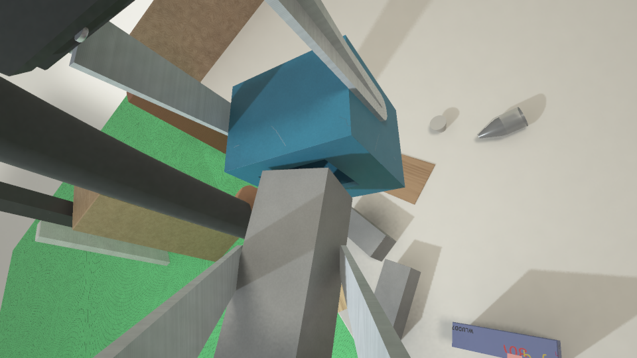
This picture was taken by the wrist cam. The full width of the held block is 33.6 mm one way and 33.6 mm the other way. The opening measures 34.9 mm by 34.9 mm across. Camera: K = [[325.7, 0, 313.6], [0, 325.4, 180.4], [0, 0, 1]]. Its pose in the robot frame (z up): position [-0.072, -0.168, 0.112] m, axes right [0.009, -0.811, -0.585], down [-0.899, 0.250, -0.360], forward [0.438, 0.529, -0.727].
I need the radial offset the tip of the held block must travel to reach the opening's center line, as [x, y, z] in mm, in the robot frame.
[0.8, 5.3, -8.4]

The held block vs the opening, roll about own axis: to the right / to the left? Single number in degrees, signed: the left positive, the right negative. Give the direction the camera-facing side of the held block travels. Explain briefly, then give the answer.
Across its tip, its midline runs from [279, 185] to [341, 184]
Matched to the opening, that would run from [282, 187] to [339, 182]
So it's rolled about 7° to the right
=> -7

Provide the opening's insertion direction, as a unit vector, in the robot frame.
[1.00, -0.03, 0.08]

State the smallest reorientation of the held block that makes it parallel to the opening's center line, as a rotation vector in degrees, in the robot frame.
[-1, -8, 7]

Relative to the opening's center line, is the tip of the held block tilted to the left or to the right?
Right

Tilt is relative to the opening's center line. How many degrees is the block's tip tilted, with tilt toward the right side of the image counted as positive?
10°

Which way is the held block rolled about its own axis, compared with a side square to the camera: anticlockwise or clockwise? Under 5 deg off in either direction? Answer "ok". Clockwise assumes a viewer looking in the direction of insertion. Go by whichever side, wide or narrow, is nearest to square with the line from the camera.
Anticlockwise

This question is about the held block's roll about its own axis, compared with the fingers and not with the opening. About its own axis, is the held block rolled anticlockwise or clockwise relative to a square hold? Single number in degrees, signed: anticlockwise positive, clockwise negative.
24

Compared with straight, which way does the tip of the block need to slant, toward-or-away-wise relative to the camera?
Toward the camera

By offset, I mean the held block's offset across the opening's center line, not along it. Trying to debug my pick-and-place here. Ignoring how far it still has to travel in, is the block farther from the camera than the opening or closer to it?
Closer

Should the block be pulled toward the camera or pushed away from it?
pushed
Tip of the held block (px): [309, 184]
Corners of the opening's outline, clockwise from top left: [263, 177], [323, 161], [355, 184], [301, 195]
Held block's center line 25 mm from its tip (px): [299, 234]
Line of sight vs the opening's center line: 69 deg
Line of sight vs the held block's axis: 67 deg
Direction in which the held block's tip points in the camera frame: [0.17, -0.90, 0.40]
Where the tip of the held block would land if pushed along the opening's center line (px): [309, 173]
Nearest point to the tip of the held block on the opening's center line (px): [310, 191]
